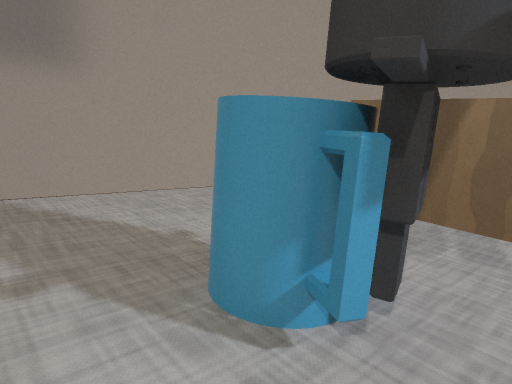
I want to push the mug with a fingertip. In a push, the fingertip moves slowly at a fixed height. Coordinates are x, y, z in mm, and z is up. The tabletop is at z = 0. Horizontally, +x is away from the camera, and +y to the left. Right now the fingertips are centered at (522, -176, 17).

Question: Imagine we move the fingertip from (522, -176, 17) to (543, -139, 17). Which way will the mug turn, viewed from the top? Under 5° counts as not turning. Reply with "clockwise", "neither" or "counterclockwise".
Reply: neither
